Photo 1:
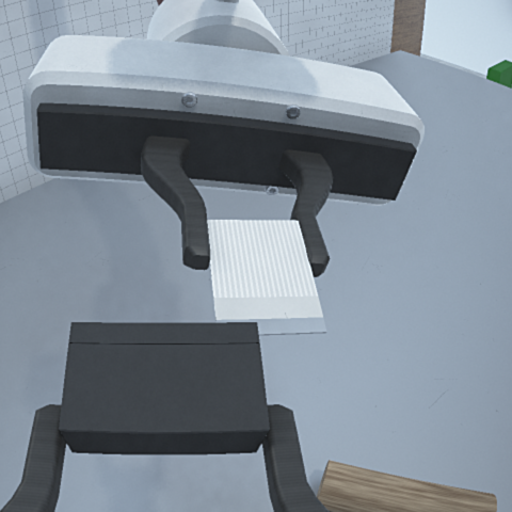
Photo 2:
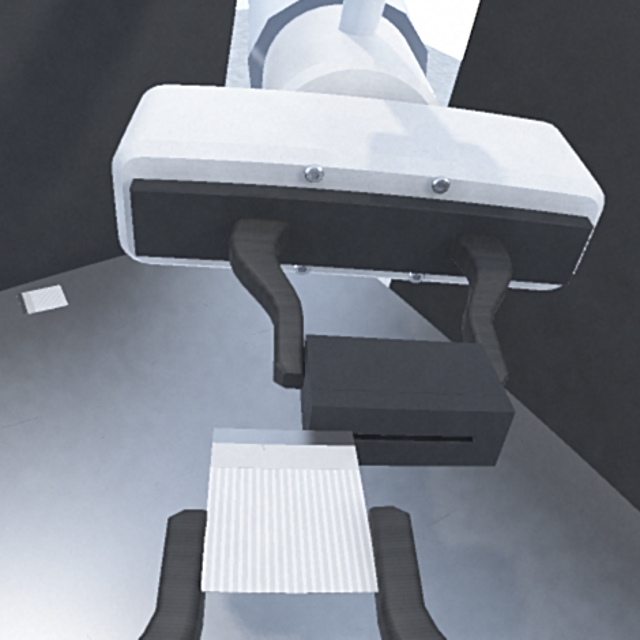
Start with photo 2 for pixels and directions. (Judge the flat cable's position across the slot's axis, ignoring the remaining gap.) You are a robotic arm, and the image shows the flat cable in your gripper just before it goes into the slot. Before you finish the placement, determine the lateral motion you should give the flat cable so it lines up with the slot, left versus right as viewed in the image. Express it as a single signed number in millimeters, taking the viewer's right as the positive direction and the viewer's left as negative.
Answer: +23 mm

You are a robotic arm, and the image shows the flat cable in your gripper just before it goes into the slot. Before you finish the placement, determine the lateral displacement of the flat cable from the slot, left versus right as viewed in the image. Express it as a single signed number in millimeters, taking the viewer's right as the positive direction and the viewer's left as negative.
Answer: -23 mm

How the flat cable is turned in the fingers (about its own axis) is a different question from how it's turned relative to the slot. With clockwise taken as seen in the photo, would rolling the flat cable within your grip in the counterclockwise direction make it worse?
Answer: No

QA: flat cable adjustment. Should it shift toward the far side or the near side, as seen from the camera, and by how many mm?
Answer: Far side, 7 mm
